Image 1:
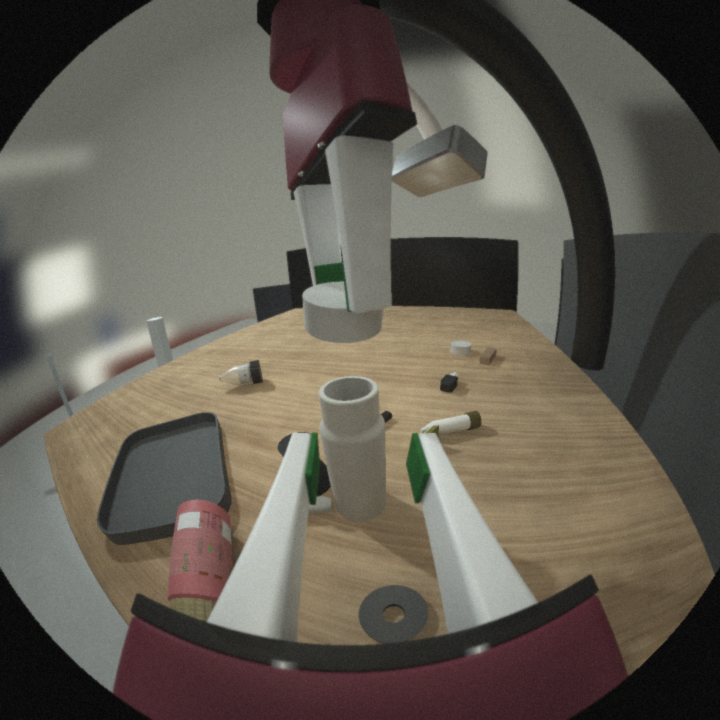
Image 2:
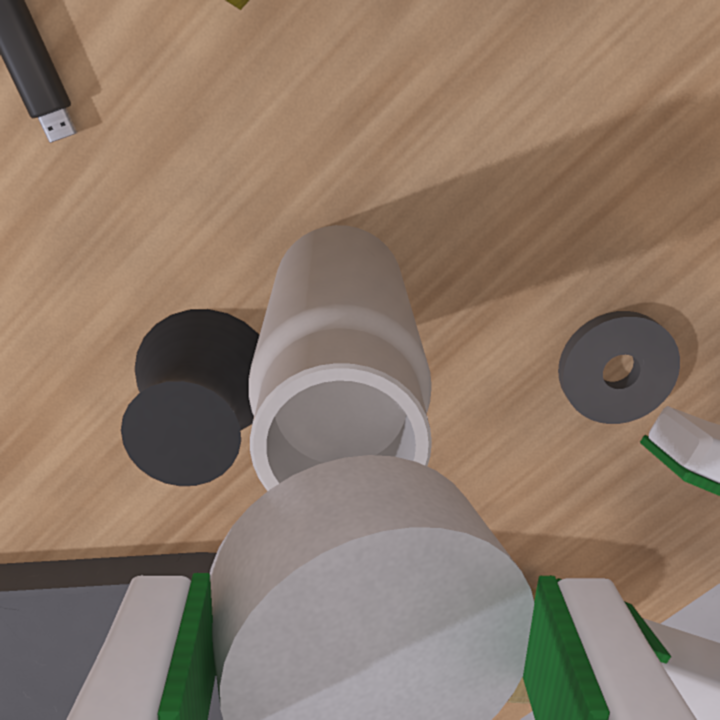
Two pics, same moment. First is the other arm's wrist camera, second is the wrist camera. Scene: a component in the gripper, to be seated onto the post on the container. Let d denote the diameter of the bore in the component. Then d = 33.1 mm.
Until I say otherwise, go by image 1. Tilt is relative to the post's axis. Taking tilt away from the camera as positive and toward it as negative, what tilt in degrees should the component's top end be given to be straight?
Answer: +13°

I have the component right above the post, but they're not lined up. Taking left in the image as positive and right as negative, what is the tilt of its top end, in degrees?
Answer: -5°

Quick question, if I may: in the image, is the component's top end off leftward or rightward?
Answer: It is off 5° rightward.

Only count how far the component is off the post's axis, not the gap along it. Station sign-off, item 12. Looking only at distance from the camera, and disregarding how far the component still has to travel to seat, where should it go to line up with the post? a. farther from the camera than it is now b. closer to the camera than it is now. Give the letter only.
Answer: a
